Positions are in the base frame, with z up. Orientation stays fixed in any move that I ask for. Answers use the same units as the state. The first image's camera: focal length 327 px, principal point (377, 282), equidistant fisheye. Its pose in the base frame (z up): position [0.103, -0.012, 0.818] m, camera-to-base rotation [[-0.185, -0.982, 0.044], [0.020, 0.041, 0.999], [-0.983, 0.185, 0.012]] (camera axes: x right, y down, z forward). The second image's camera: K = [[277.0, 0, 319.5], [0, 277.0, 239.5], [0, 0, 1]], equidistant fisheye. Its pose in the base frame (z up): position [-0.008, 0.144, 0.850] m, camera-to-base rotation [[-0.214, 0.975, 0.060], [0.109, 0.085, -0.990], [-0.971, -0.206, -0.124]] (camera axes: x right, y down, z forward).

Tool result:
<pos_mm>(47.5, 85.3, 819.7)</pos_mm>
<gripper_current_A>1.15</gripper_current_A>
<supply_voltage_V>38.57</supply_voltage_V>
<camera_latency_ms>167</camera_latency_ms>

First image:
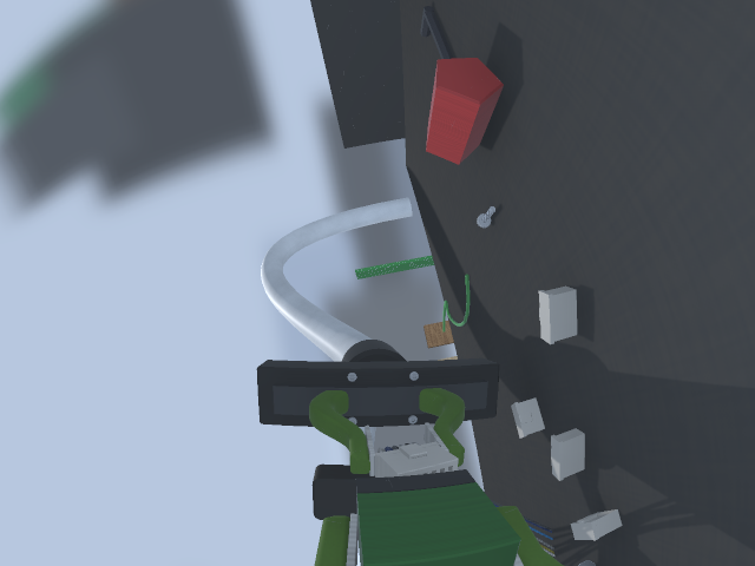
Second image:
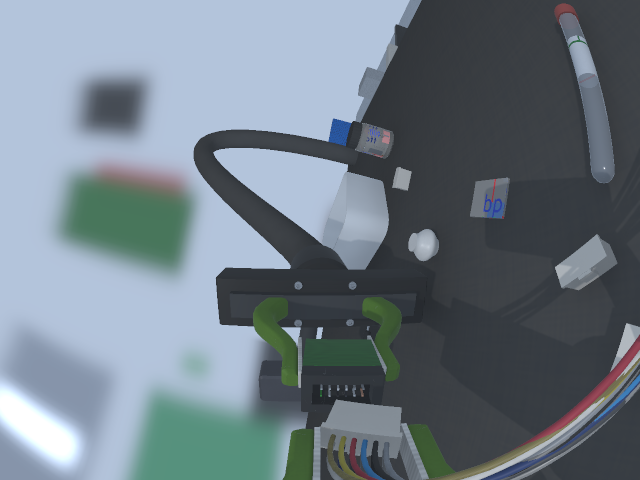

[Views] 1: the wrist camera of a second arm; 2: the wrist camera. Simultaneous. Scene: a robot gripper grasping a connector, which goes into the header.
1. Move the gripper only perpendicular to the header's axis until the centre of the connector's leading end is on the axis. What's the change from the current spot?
(1.1, -0.9, 7.3)
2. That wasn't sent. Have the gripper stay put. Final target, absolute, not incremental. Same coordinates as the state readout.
(47.5, 85.3, 819.7)
